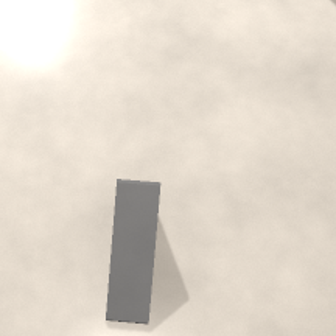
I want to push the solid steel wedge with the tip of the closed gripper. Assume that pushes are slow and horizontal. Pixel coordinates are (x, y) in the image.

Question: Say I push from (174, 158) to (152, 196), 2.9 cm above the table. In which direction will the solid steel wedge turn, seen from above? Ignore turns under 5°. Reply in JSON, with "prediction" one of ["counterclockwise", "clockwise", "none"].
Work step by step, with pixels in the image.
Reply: In the image, it goes mostly down.
The center of mass is at (133, 238). Projected to the push's height, it's at (134, 229).
The push's line passes through the center of mass.
Pushing down, through the center of mass, slides it with almost no turn.
Answer: {"prediction": "none"}
